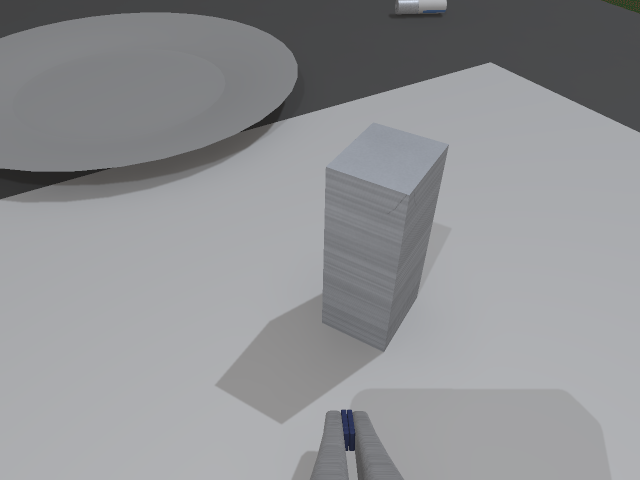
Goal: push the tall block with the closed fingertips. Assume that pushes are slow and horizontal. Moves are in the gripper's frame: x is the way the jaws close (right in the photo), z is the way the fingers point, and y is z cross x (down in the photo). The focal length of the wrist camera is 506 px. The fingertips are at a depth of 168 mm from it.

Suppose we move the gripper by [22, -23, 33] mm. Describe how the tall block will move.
It slides, and turns counterclockwise by about 10° (seen from above).

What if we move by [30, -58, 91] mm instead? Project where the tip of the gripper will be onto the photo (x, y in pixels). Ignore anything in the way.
[398, 224]
